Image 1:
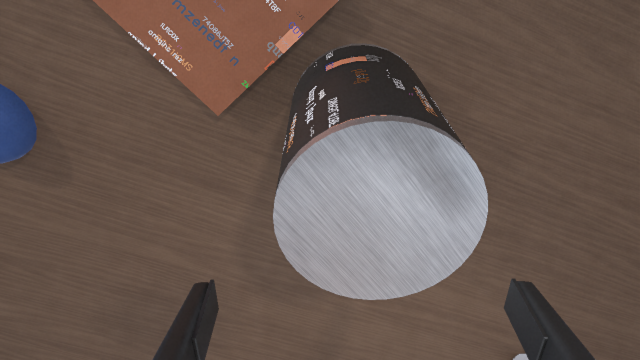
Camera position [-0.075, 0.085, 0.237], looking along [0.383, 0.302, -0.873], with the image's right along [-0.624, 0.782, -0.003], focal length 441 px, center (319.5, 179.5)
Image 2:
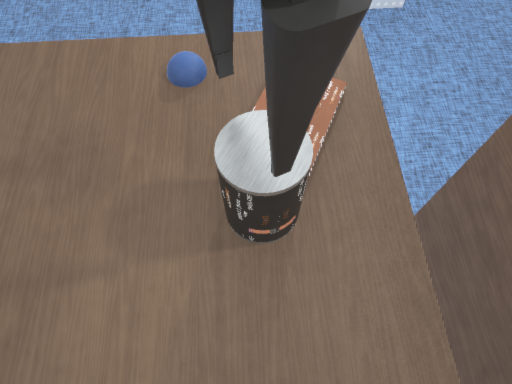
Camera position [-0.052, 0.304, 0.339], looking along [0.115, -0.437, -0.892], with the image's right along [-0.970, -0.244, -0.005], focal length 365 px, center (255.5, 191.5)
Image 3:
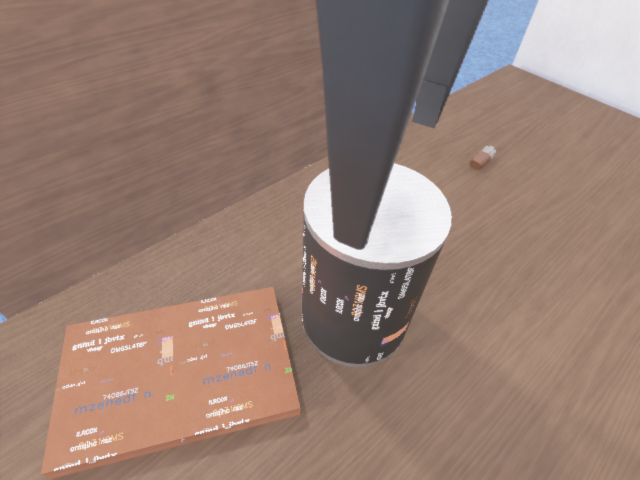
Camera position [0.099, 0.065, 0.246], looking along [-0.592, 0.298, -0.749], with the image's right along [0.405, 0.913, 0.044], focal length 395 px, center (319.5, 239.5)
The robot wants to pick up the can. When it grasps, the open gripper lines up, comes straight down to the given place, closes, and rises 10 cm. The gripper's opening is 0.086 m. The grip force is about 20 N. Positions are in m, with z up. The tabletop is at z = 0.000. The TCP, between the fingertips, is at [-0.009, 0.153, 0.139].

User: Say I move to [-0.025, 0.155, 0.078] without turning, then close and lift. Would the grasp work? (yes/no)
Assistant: yes
